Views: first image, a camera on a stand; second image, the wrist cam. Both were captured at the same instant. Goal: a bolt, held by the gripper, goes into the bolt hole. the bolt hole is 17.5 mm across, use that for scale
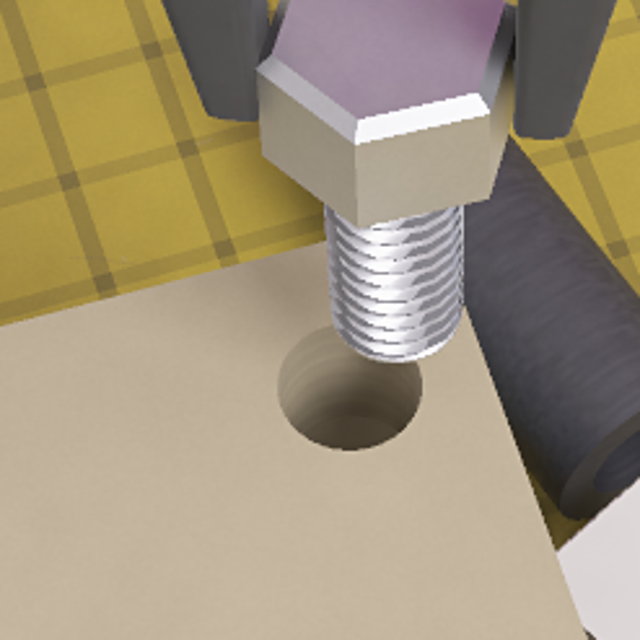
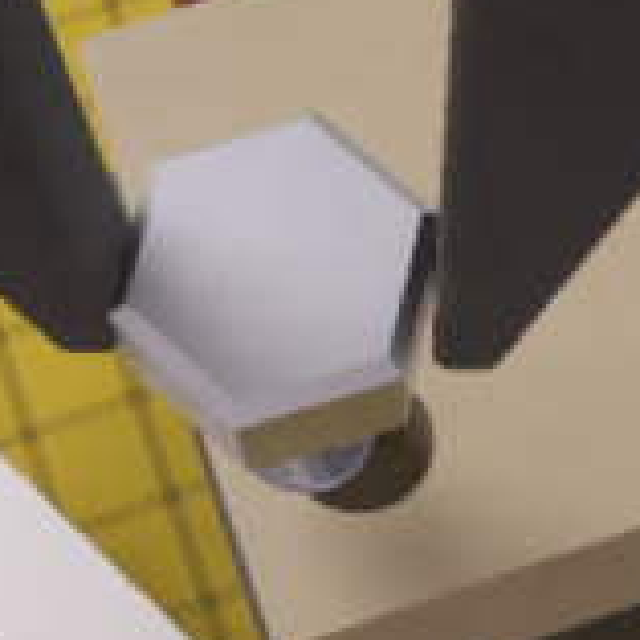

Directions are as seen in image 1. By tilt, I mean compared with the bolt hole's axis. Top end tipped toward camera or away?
away

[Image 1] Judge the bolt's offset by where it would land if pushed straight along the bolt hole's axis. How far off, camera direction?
3 mm too far from the camera.

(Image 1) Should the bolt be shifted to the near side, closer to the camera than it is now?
Yes

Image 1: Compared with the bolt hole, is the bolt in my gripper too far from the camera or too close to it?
It's too far from the camera.

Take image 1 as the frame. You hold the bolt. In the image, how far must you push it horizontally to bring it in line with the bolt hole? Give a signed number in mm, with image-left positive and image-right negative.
+6 mm

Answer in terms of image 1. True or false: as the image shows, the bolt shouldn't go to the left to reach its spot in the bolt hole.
False

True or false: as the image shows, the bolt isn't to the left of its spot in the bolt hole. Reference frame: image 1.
True
